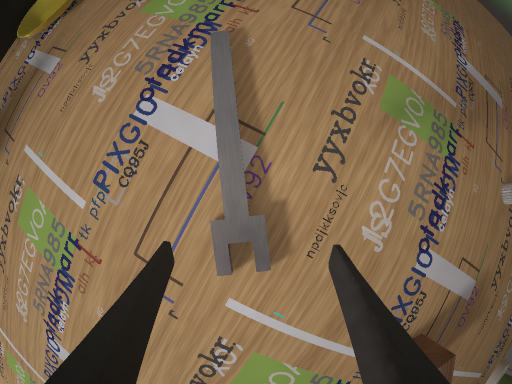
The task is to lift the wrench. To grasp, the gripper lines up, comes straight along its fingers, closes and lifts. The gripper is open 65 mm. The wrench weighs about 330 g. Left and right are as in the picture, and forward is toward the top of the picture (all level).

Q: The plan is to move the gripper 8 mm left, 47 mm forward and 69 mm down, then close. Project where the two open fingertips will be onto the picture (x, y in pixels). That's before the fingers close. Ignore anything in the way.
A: (195, 170) and (286, 171)

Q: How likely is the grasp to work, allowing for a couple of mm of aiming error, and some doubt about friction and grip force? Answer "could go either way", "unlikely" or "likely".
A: could go either way
